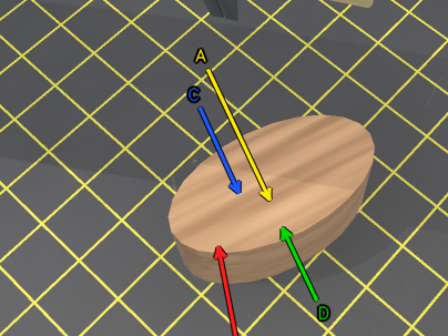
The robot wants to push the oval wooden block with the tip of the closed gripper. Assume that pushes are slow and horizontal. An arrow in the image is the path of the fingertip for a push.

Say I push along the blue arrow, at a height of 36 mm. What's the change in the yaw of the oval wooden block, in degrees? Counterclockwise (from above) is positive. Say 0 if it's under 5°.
35
